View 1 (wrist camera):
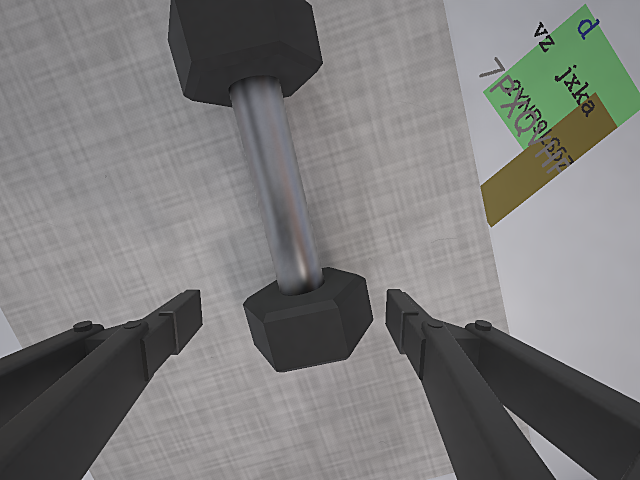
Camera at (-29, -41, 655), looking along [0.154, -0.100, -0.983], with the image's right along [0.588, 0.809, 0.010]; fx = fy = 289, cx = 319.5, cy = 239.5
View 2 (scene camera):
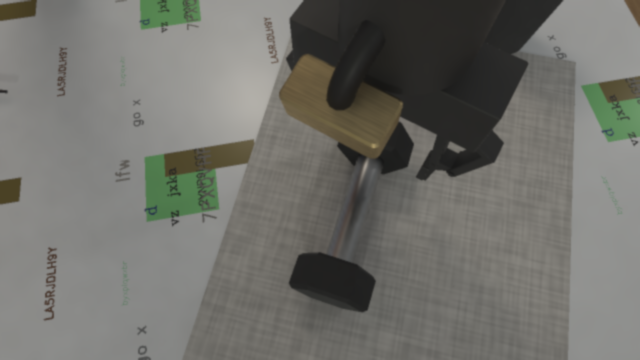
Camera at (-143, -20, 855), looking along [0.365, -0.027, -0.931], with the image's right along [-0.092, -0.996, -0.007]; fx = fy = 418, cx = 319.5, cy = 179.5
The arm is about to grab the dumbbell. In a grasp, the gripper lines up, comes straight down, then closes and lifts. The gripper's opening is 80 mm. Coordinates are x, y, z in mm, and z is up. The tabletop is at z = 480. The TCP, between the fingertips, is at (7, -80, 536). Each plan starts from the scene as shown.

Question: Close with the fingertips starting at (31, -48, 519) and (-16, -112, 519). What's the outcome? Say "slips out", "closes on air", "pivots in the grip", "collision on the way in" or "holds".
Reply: slips out

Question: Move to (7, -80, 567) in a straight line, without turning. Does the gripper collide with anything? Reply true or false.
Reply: false

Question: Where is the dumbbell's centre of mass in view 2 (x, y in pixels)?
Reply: (355, 209)

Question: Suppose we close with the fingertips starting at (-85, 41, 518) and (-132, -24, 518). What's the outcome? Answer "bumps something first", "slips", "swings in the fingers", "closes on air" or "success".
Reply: closes on air

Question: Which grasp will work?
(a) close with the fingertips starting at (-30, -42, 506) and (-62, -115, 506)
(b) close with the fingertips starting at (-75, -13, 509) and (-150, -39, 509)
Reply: (a)
